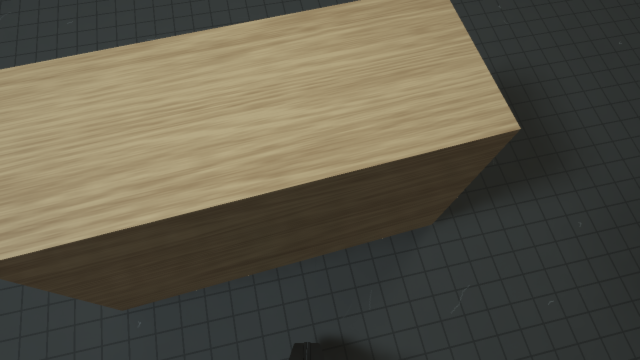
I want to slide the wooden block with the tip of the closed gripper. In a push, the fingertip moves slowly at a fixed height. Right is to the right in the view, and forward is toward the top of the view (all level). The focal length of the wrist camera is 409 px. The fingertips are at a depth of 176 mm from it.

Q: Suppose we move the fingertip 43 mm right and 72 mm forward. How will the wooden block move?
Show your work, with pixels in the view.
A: The push goes from [306, 348] to [394, 194].
In the view, it goes mostly up.
The center of mass is at [261, 168]. Projected to the push's height, it's at [268, 199].
The push's line passes right of the center of mass.
Pushing up, right of the center of mass, turns it counterclockwise.
Answer: It slides, and turns counterclockwise by about 10° (seen from above).
